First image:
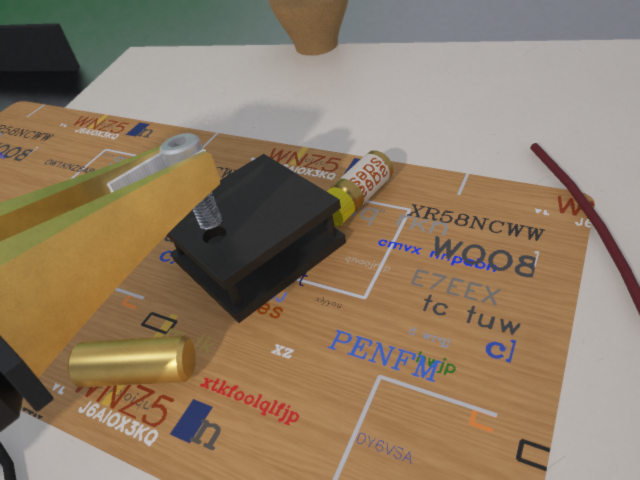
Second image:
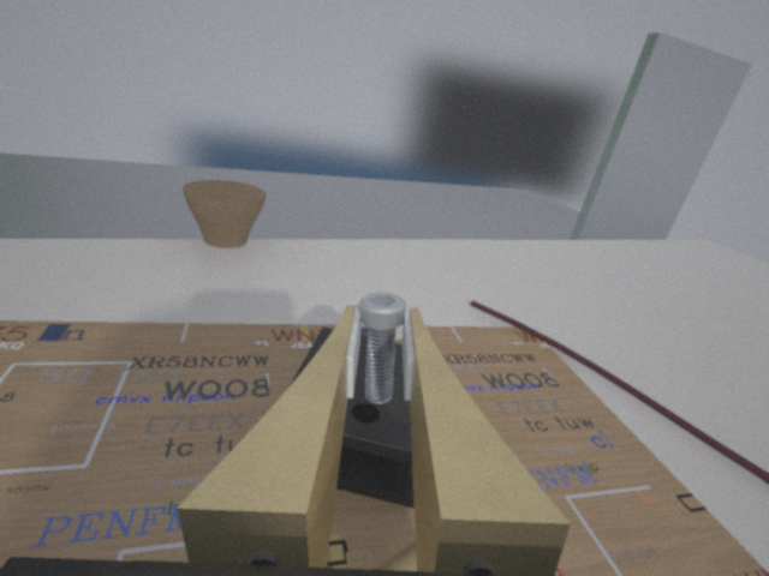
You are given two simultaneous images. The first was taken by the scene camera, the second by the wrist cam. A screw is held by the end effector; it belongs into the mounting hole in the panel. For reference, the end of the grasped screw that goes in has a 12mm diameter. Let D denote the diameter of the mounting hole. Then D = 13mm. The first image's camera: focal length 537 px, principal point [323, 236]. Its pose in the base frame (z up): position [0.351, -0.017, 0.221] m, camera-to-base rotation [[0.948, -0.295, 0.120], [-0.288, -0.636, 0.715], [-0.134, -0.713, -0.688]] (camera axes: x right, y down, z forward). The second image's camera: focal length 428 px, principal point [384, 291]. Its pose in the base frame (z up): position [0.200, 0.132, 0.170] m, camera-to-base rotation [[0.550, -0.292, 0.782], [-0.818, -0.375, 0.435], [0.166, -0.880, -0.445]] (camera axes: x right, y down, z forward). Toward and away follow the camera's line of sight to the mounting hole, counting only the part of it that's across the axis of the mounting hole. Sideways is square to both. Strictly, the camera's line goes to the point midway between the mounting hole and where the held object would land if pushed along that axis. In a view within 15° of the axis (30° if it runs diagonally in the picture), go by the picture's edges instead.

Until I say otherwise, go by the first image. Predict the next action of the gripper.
Swing the screw's top 8 degrees toward the camera, pivoting on its tip. Move the screw 0.6 mm left and 4.4 mm away from the camera. Then slide it straight in.
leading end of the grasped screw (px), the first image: [211, 222]
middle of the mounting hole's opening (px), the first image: [214, 235]
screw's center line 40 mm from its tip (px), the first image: [183, 154]
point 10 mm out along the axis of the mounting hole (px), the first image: [209, 221]
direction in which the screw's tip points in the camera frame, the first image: [0.20, 0.78, 0.59]
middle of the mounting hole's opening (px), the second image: [365, 412]
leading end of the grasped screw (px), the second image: [378, 395]
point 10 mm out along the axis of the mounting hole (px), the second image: [369, 395]
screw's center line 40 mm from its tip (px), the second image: [382, 314]
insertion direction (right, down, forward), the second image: [-0.17, 0.88, 0.45]
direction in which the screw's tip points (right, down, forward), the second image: [-0.04, 0.91, 0.41]
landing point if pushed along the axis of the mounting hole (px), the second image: [374, 416]
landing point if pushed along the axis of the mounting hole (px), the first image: [217, 239]
